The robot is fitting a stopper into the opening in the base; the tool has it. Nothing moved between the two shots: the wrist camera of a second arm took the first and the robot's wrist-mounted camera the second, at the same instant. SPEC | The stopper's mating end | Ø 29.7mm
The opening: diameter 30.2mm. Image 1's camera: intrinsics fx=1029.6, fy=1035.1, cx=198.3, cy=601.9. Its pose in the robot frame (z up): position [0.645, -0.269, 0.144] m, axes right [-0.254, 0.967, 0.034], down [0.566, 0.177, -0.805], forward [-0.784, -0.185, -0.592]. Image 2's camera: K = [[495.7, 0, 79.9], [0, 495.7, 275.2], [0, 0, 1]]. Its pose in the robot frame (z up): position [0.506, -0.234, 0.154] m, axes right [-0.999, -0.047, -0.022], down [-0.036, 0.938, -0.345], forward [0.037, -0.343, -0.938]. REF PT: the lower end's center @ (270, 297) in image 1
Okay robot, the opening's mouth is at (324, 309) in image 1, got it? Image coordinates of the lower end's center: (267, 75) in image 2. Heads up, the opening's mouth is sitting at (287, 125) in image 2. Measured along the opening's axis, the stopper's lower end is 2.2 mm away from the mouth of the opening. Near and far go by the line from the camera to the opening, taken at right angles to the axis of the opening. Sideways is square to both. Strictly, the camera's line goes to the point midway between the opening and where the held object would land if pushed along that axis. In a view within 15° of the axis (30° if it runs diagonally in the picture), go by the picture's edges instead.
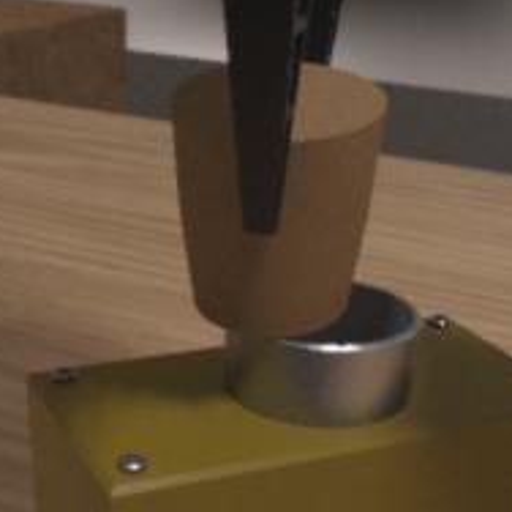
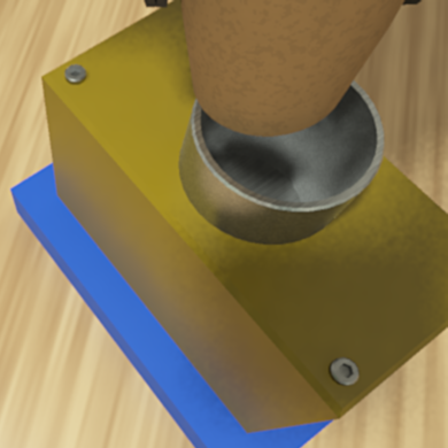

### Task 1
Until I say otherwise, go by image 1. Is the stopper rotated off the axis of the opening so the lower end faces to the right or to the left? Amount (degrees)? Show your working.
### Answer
Lower end at (270, 297)
10 mm back along its center line: (272, 239)
If it were straight, that would be at (274, 236)
The difference has a component of 1.8 px to the left
At about 6.22 px/mm, that's 1.8 / 6.22 = 0.3 mm
Its back end leans asin(0.3 / 10) = 2° that way, so its lower end points to the right
Final answer: 2° right

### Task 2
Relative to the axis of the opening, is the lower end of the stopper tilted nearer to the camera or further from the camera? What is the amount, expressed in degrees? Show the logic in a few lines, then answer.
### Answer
If it were straight, the stopper would be seen about 70° from end-on
It's seen about 61° from end-on
Its back end leans 70 - 61 = 9° nearer to the camera, so its lower end points further from the camera
Final answer: 9° further

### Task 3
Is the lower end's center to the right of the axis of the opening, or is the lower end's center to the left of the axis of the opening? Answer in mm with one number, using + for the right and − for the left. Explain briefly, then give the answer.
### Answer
Lower end at (270, 297), opening at (324, 309)
Gap along the axis ≈ 2.2 mm
Pushed straight in, it lands at (269, 310)
Its miss has a component of 54.5 px to the left
Scale that way ≈ 5.93 px/mm
Offset = 54.5 / 5.93 = 9.2 mm
Final answer: -9.2

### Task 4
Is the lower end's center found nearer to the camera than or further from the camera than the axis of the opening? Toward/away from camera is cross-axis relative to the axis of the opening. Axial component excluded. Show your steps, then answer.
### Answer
Image 1: lower end at (270, 297), opening at (324, 309)
Image 2: lower end at (267, 75), opening at (287, 125)
Let g be the gap along the axis, d the offset away from image 1's camera, and s the offset to the right in image 1
s ≈ -9.2 mm
In image 1 it looks 1.2 mm out along the axis: 0.94 g + 0.34 d + 0.01 s = 1.2
In image 2 it looks -7.4 mm across the axis (right is positive): 0.79 d + 0.62 s = -7.4
Solving: g = 2.2 mm, d = -2.1 mm
Final answer: Nearer
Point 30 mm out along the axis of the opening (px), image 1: (344, 116)
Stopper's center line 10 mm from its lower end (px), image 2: (277, 29)
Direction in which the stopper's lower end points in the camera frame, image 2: [0.18, 0.35, 0.92]
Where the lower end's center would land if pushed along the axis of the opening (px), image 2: (263, 84)
